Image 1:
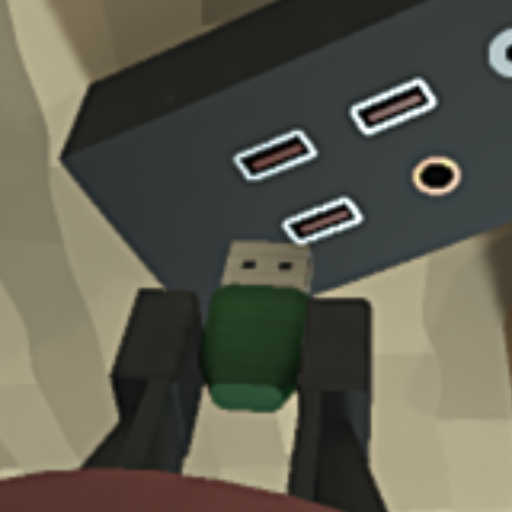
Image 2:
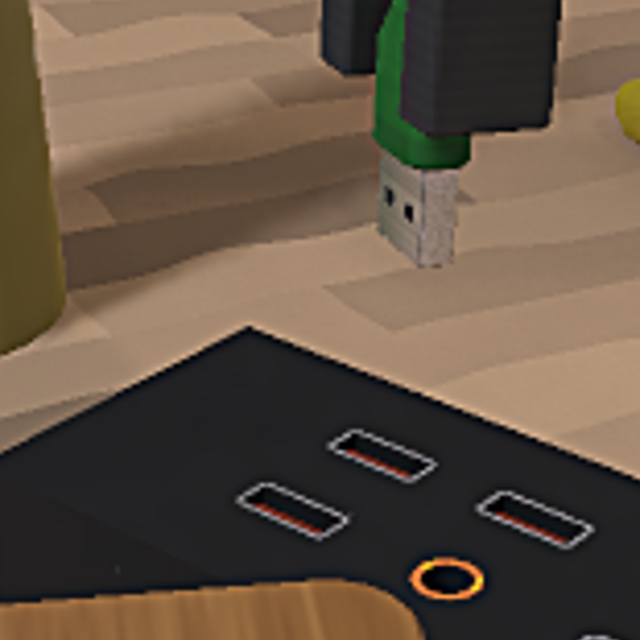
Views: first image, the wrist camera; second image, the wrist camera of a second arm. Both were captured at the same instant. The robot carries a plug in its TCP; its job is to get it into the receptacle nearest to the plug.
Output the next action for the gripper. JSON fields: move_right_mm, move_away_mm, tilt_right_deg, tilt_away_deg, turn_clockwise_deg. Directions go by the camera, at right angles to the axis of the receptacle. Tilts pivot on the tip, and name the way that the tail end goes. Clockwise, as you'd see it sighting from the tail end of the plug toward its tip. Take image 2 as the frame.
{"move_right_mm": -3.4, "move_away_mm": 0.5, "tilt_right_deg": -2, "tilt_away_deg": -3, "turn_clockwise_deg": -27}
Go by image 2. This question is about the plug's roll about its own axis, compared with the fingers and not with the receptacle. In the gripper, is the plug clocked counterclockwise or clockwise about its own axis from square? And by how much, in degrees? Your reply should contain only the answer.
0°
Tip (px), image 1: [272, 253]
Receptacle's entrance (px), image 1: [274, 156]
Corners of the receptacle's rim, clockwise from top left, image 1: [237, 158], [298, 133], [312, 153], [251, 177]
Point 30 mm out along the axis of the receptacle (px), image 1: [260, 274]
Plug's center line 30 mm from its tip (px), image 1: [247, 395]
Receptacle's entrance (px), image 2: [381, 455]
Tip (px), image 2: [413, 248]
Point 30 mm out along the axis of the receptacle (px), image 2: [385, 231]
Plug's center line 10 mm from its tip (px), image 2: [419, 167]
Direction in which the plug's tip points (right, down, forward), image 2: [-0.06, 0.93, 0.35]
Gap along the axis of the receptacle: 28.2 mm
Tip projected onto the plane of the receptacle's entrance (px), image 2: [409, 458]
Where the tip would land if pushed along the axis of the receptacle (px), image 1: [284, 143]
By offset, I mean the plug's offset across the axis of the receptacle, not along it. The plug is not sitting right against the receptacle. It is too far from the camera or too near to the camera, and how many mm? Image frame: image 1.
Too near to the camera, by 3.1 mm.
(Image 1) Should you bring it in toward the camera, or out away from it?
Out away from it
